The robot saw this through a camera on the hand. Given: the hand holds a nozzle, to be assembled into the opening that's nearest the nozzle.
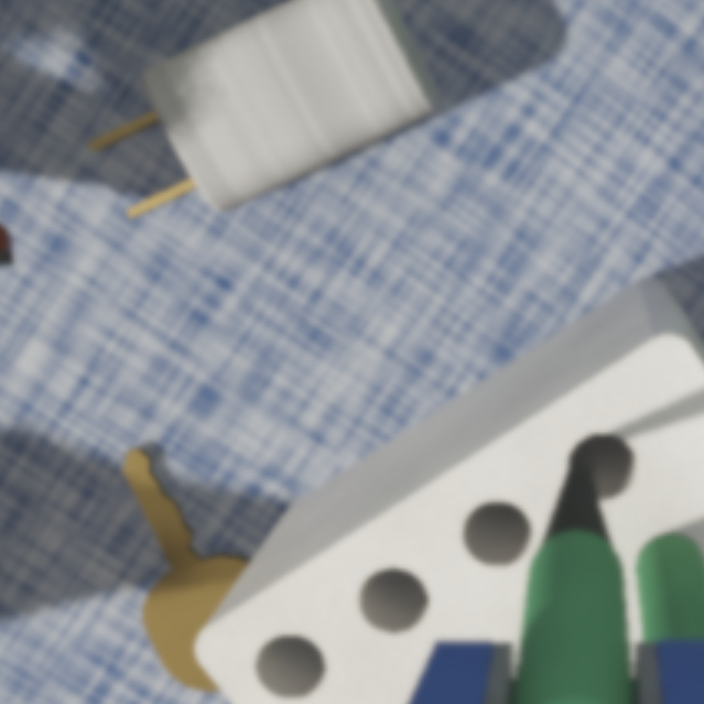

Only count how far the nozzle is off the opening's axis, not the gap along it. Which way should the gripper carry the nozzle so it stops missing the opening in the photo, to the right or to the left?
It should carry it to the right.
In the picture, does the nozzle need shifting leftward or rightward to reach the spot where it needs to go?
It needs shifting rightward.
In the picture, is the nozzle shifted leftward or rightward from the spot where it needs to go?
It's shifted leftward.
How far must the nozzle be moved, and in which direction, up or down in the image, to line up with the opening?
2.5 mm down
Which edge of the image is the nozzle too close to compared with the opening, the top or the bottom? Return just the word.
top
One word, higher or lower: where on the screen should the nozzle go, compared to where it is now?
lower
